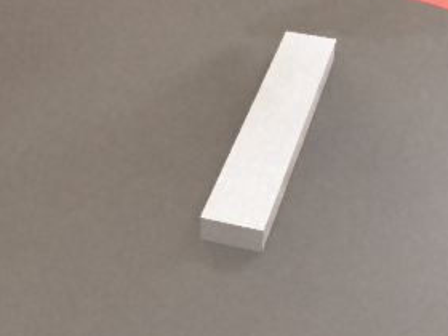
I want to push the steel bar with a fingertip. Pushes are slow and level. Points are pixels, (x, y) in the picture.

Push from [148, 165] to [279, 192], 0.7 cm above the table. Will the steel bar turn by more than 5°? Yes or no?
Yes
